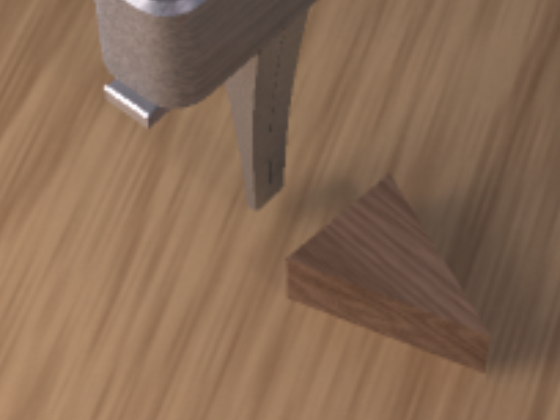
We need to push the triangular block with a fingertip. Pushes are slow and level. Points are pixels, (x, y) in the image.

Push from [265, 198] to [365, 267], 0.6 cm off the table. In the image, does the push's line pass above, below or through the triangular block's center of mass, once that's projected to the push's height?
Through it

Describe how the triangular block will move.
It slides along with almost no turn.
